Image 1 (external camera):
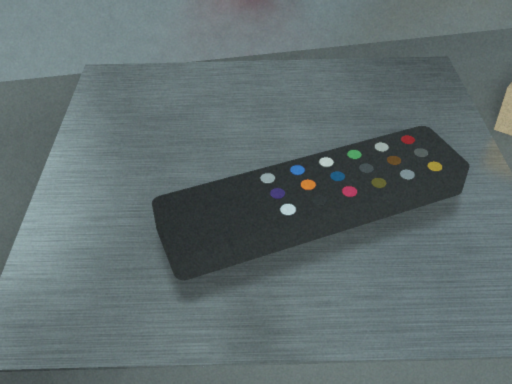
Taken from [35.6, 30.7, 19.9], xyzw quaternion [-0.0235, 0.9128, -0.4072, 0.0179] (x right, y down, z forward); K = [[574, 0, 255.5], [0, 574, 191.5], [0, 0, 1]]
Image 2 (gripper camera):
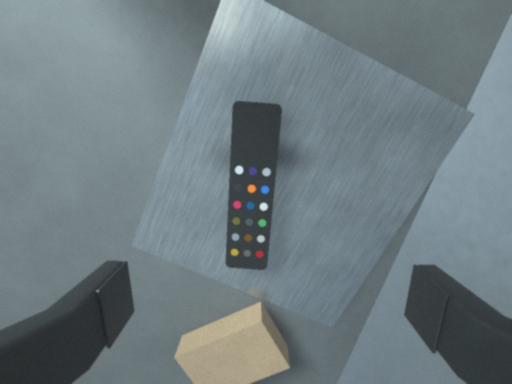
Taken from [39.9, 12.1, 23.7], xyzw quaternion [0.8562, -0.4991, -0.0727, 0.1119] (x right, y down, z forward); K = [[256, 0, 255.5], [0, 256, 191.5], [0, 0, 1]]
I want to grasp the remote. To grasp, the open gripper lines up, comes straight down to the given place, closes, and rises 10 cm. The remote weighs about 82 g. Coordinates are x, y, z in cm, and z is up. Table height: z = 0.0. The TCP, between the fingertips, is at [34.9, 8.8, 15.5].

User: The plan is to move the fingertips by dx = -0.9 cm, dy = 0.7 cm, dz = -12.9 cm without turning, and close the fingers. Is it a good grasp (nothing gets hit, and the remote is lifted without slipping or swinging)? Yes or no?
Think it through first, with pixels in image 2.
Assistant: Open fingertips: [192, 198] and [311, 199]
Their height above the table: 2.6 cm
Way in: clear.
Between the pads: nothing. They close 0.9 cm short of it.
Answer: No

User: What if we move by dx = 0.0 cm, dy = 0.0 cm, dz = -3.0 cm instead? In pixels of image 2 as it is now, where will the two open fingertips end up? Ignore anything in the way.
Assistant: [161, 248] and [372, 250]

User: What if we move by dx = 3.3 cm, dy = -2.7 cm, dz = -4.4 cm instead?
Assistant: [244, 208] and [442, 210]
